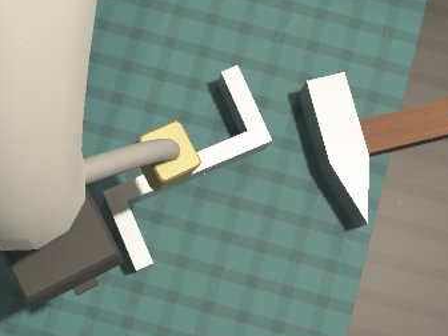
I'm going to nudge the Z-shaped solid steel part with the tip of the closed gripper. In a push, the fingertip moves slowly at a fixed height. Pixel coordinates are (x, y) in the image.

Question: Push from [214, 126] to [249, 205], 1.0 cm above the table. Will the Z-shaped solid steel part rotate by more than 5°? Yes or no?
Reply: Yes
